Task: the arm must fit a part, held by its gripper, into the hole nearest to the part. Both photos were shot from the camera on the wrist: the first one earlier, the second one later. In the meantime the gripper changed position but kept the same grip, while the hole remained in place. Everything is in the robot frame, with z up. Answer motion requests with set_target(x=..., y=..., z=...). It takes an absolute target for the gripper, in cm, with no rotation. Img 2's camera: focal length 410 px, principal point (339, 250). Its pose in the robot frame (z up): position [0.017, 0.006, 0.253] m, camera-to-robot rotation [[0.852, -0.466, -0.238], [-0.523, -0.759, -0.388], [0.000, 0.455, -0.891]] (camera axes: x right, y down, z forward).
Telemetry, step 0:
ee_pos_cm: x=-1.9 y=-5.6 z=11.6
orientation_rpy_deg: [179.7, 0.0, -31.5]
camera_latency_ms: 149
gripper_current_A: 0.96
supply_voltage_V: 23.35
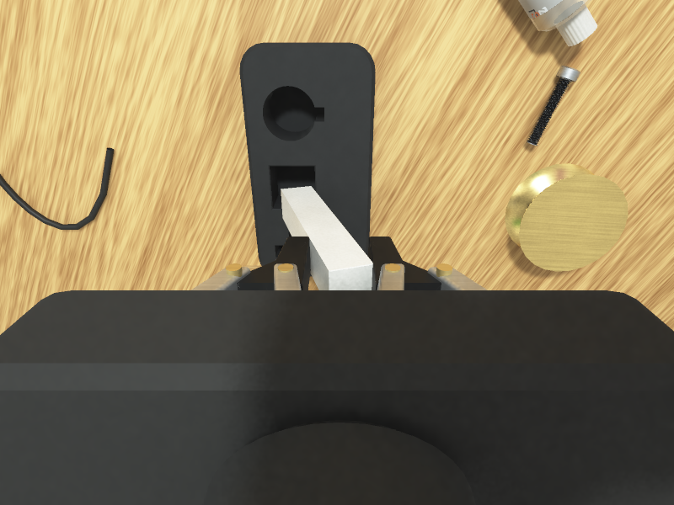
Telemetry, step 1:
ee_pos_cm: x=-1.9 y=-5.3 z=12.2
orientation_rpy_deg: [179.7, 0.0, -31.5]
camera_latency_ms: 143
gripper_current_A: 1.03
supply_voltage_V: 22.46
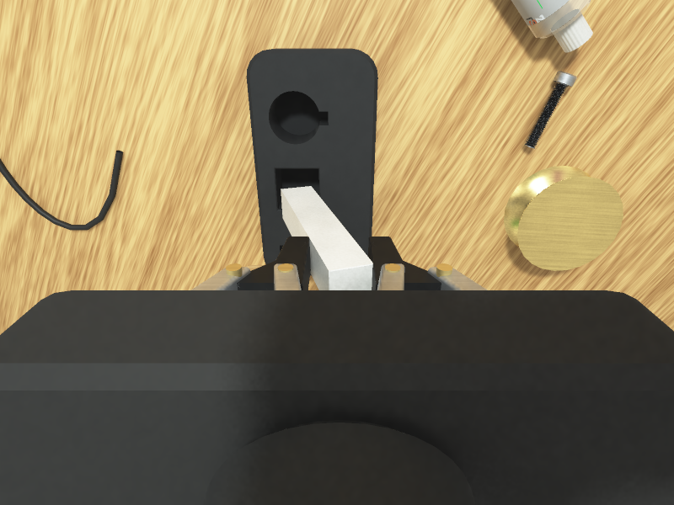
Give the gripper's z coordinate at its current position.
12.2
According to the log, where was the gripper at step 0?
x=-1.9 y=-5.6 z=11.6
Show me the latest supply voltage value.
22.46 V
